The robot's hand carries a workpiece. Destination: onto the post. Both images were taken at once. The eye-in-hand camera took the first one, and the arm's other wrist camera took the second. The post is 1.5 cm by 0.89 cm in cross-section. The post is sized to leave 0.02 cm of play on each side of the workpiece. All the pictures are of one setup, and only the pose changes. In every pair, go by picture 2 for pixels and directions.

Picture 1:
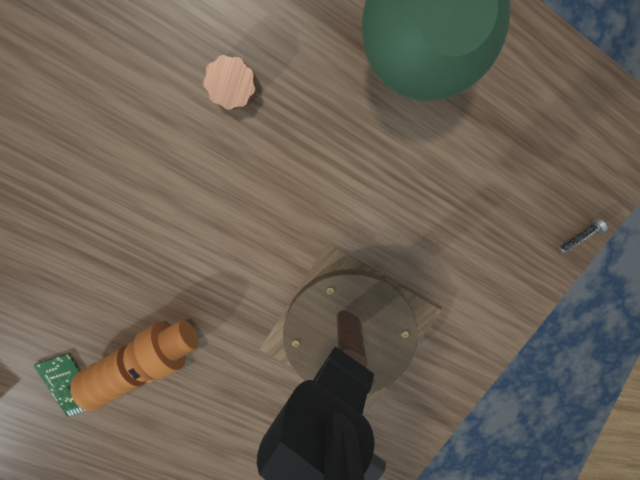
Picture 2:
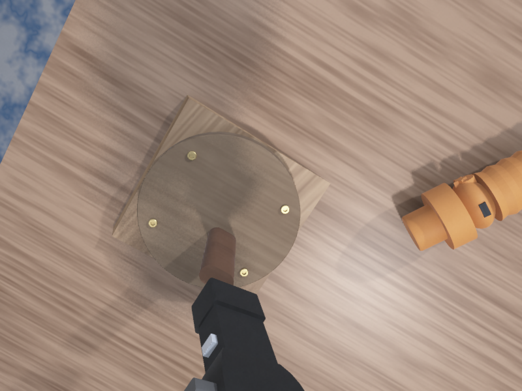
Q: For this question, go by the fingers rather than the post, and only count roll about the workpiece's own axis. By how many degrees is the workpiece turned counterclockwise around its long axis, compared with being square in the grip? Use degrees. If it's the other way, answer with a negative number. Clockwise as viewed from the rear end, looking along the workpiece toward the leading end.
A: 7
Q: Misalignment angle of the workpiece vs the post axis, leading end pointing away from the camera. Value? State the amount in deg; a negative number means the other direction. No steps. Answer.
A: -8
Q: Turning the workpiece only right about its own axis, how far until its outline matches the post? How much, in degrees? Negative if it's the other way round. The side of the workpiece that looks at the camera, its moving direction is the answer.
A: 0
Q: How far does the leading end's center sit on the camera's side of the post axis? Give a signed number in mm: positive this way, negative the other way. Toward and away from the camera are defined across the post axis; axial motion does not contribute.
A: -1.8
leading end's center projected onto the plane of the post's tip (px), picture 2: x=226, y=283

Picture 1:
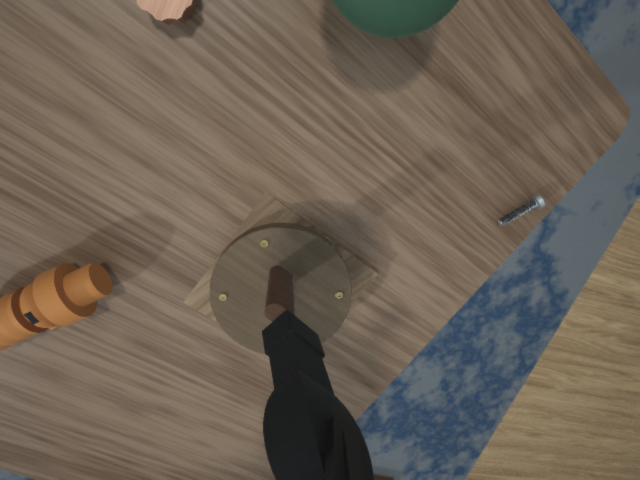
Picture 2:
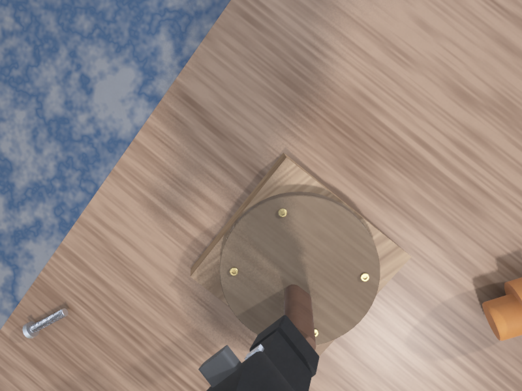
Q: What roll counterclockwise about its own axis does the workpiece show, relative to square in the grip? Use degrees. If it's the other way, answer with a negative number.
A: -11
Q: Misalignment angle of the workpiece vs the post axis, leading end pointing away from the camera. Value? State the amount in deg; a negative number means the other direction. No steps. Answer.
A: 7
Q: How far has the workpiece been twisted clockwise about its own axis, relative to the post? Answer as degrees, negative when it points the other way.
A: 11
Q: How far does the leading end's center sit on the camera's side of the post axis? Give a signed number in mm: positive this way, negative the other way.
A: 3.4
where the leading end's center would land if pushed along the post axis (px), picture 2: x=288, y=333

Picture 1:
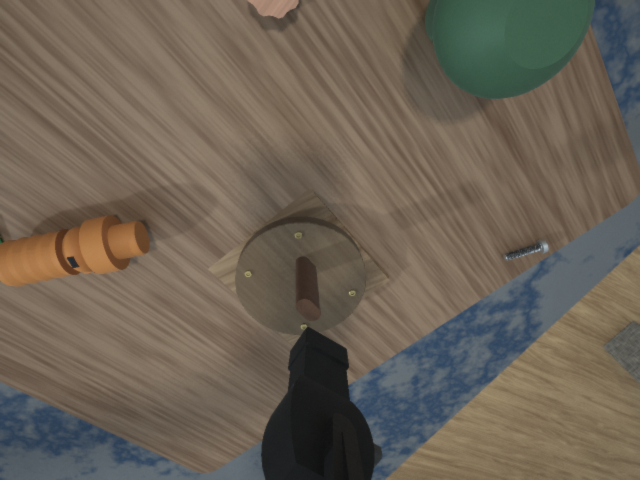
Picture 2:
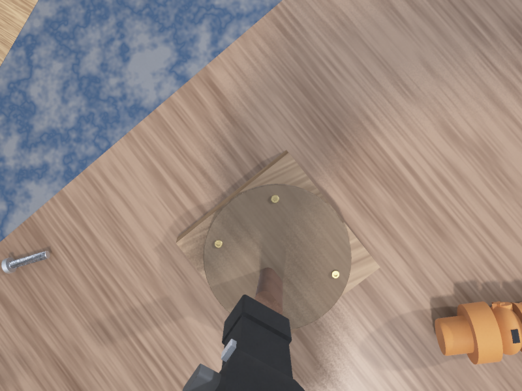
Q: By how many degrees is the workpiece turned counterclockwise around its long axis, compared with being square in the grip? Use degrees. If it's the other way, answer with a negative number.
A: 6
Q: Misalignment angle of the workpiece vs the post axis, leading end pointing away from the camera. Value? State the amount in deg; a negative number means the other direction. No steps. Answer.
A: -10
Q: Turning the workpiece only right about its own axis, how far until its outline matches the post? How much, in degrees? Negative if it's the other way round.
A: 19
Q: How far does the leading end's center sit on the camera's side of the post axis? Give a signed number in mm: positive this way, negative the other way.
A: 2.1
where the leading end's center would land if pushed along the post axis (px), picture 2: x=260, y=300

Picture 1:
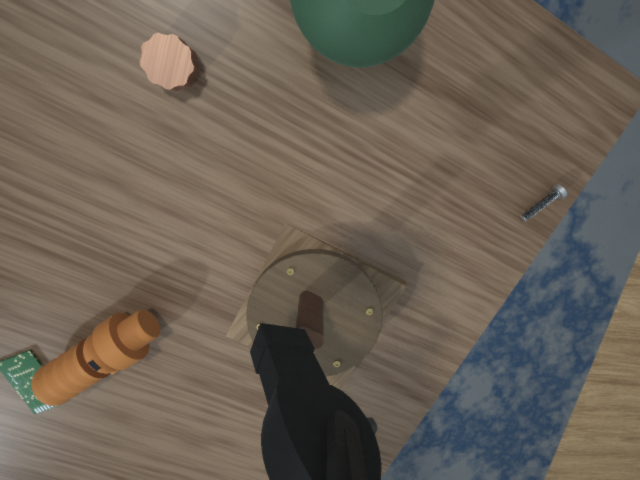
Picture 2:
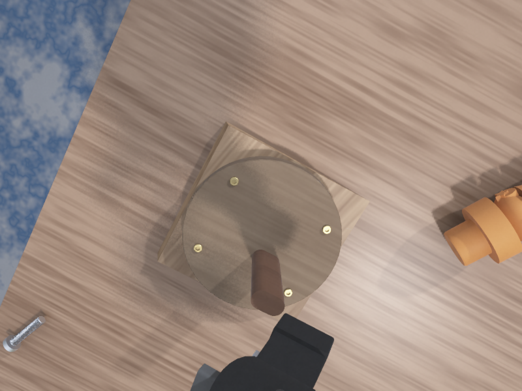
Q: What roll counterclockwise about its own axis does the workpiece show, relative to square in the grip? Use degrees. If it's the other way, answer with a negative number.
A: 17
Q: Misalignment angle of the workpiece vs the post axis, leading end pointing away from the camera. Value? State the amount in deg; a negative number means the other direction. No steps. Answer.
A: 10
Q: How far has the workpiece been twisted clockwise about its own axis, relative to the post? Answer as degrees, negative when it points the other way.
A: -8
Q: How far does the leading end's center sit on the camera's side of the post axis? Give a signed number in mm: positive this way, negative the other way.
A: -9.0
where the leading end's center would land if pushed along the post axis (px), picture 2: x=298, y=319

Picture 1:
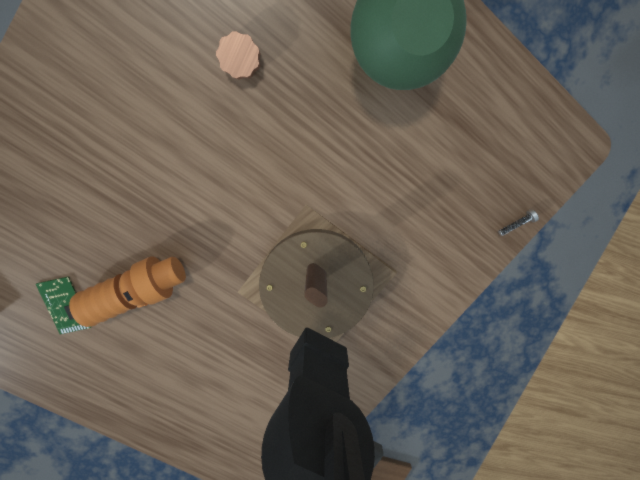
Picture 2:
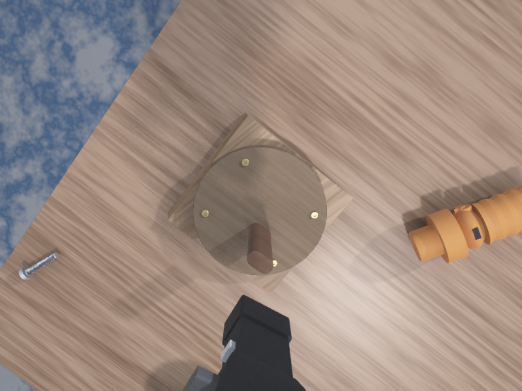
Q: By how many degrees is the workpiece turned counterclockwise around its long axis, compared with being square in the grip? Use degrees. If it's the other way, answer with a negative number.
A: 8
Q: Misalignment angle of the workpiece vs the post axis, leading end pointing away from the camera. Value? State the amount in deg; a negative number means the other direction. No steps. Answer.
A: 0
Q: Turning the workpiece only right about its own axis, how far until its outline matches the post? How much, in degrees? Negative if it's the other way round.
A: 8
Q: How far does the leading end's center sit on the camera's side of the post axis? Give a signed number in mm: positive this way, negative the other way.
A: 0.5
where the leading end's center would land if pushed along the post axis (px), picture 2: x=256, y=261

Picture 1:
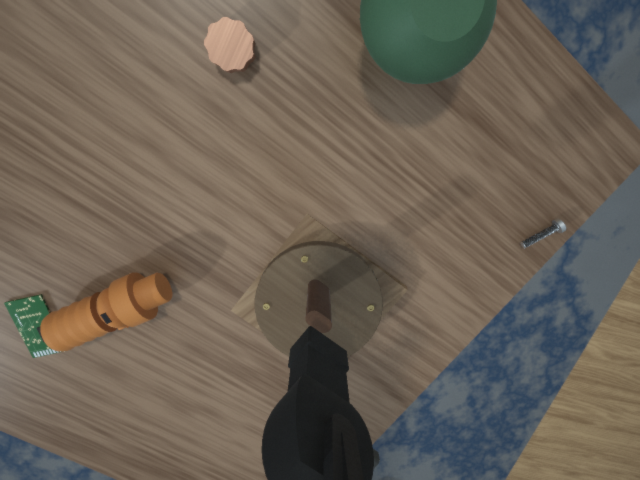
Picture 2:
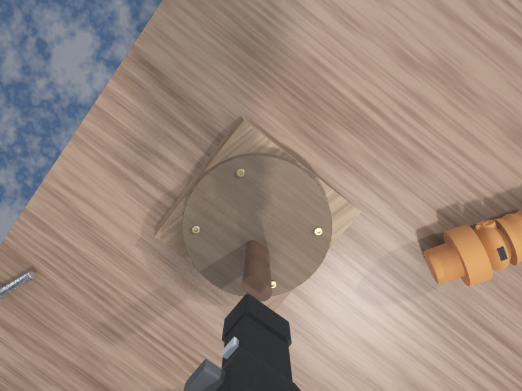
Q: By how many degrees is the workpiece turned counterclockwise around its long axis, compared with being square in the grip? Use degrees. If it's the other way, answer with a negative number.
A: 0
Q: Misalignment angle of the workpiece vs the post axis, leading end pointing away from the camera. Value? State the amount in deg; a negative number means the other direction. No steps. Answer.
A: 0
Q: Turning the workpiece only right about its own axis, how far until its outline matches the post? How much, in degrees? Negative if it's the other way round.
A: 0
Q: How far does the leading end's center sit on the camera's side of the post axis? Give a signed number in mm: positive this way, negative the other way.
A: 0.0
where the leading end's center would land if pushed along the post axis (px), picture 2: x=256, y=288
